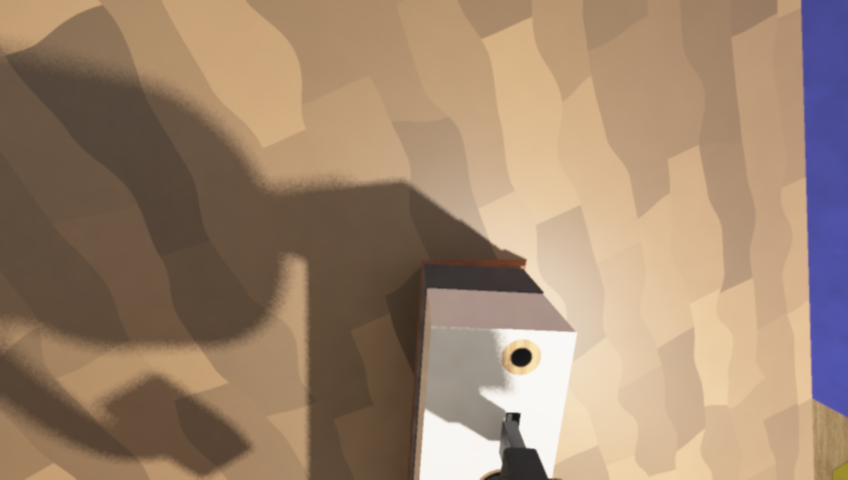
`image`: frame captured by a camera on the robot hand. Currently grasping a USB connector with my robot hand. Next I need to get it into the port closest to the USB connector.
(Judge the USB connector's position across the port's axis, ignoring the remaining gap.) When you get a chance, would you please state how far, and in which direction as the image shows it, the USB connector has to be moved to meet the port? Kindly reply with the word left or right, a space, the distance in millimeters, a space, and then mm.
right 2.1 mm
